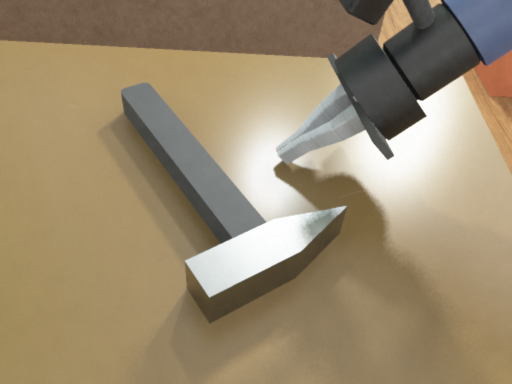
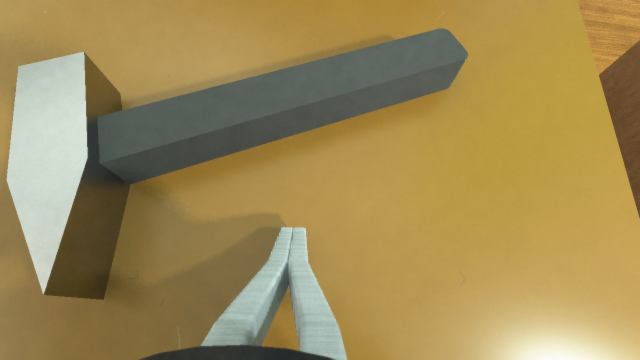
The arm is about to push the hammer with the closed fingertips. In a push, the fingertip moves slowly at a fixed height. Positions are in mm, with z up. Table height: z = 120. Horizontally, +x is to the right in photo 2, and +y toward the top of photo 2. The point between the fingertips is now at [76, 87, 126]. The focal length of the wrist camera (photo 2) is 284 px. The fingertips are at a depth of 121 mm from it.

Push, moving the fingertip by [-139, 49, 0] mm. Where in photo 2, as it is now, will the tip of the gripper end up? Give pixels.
[15, 140]

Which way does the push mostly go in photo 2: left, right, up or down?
left

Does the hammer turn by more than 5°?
Yes

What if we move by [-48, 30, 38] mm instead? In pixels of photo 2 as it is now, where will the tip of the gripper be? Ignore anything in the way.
[151, 127]
